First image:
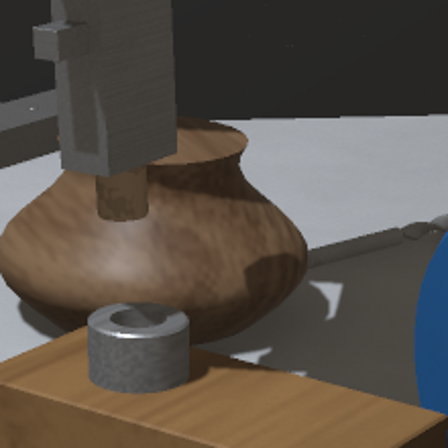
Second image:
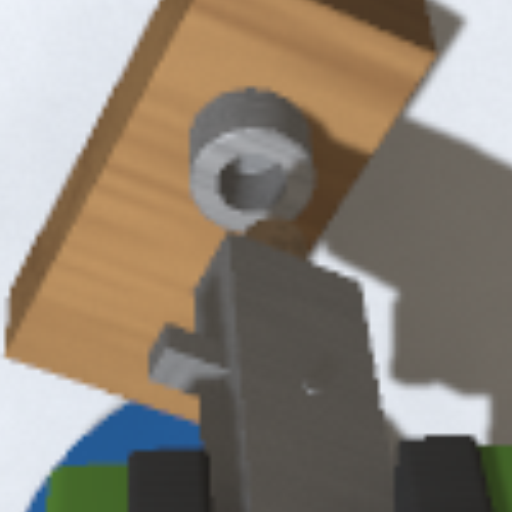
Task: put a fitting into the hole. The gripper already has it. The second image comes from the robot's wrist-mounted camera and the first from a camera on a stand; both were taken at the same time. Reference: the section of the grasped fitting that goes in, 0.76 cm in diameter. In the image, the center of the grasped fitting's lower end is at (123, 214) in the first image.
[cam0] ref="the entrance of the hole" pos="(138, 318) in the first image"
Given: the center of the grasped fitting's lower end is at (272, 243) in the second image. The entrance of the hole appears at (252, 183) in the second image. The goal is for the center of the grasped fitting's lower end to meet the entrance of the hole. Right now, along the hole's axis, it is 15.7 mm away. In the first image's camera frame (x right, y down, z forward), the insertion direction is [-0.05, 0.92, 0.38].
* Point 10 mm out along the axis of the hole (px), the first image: (138, 255)
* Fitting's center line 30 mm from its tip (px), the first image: (112, 15)
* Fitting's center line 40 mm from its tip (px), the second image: (298, 473)
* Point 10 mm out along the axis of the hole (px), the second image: (255, 232)
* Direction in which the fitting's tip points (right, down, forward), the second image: [-0.04, -0.65, 0.76]
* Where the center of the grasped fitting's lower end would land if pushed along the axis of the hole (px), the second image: (265, 165)
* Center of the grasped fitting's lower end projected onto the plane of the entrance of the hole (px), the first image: (123, 313)

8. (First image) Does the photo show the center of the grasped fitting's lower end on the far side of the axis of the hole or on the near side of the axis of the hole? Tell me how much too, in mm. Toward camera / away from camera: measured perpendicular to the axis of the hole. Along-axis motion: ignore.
Far side, 2.1 mm

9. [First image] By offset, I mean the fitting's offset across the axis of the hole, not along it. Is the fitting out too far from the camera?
Yes

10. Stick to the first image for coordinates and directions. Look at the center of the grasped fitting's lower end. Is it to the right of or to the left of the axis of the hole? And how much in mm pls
Left, 2.2 mm

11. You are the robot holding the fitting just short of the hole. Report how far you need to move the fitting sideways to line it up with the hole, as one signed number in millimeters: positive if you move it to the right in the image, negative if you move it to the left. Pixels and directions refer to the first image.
+2.2 mm

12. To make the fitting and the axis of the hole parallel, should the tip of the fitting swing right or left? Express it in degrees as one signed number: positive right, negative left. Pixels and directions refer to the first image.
-2

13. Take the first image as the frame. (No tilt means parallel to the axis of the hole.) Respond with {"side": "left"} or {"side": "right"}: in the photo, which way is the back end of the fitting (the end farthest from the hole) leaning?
{"side": "left"}
